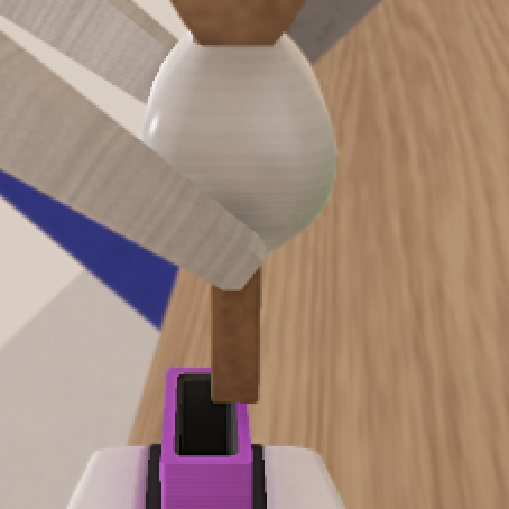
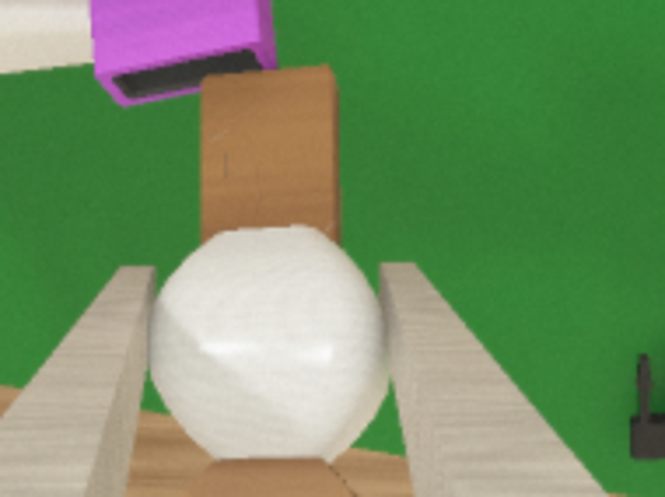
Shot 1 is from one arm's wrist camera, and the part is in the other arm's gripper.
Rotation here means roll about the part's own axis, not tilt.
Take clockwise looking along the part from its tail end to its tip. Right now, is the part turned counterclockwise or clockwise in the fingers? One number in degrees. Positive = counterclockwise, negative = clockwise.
10

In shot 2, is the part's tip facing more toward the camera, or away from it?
away
